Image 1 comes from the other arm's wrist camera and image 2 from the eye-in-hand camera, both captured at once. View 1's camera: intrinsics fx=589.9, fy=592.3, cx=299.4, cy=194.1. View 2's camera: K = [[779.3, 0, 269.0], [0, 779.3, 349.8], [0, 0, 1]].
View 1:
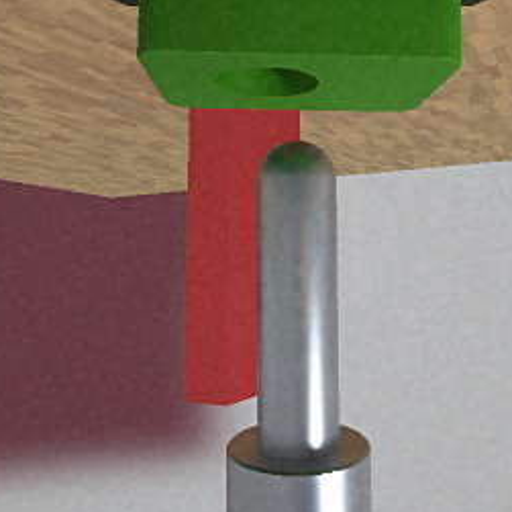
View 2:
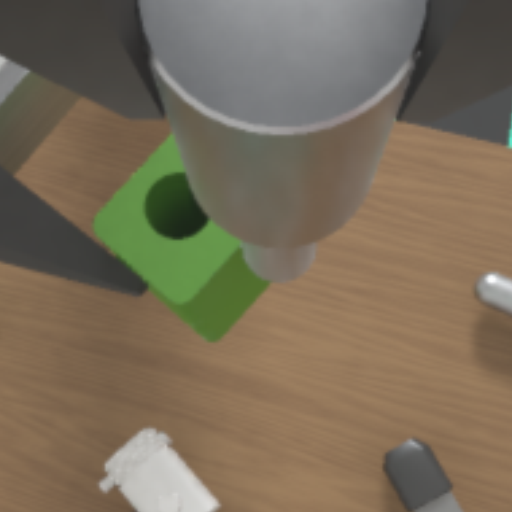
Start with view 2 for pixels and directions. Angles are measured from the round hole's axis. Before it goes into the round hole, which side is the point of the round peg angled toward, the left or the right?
It's angled toward the left.
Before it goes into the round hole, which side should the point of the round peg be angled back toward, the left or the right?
It should be angled back toward the right.
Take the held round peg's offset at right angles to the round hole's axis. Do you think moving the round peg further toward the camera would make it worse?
Yes
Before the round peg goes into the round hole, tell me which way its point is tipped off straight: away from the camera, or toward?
Away
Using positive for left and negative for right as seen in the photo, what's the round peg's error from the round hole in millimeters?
-17 mm
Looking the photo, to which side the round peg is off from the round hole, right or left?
Right
